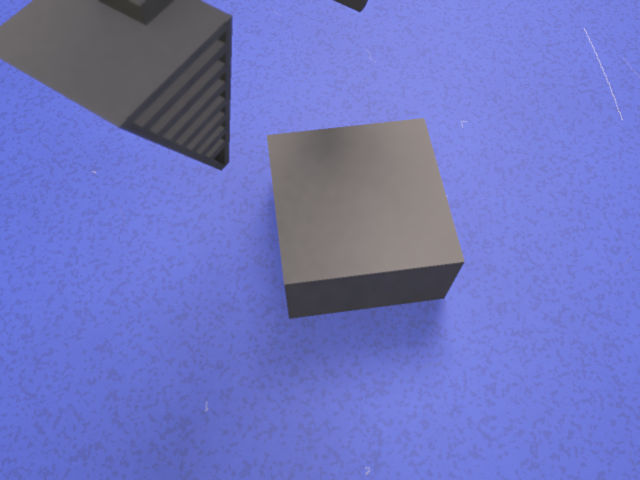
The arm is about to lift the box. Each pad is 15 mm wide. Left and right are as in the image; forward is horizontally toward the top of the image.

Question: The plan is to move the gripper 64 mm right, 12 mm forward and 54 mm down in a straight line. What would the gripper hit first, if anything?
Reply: The box
